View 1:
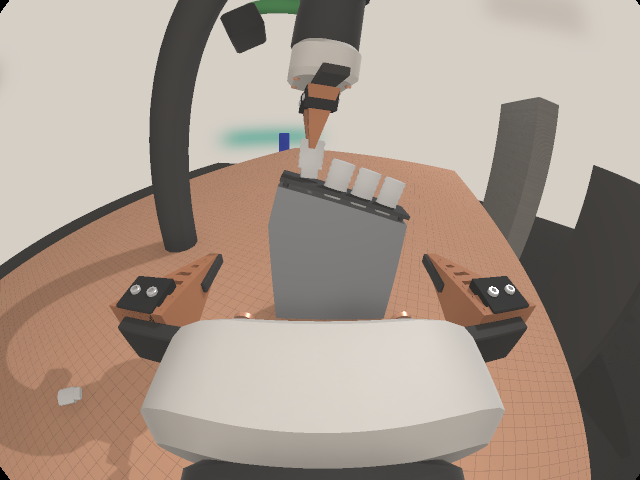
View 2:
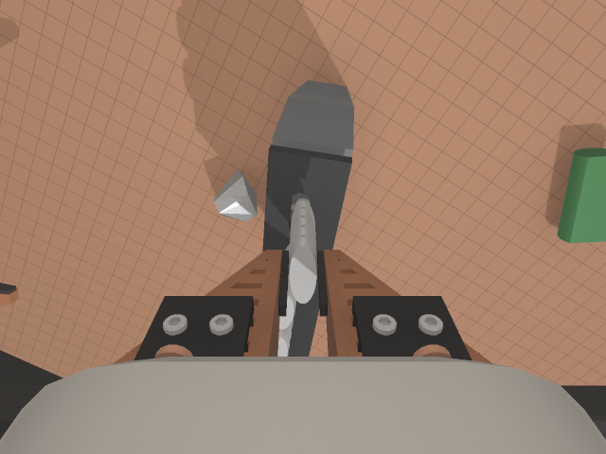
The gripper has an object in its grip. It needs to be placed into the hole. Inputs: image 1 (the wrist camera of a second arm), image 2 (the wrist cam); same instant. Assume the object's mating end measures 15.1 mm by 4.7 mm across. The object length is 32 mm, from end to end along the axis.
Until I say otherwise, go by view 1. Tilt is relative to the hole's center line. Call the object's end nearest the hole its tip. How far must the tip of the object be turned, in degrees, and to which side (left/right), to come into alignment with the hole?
10.1 degrees, left
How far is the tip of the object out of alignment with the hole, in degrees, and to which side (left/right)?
10.1 degrees, right
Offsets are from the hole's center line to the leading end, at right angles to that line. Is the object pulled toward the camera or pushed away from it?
pushed
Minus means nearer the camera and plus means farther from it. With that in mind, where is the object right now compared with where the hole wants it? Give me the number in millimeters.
+1.6 mm
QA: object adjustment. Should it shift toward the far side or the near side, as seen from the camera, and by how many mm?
Near side, 1.6 mm
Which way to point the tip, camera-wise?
Away from the camera.
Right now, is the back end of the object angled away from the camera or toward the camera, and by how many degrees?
Away from the camera, 4.9 degrees
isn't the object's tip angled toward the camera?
yes
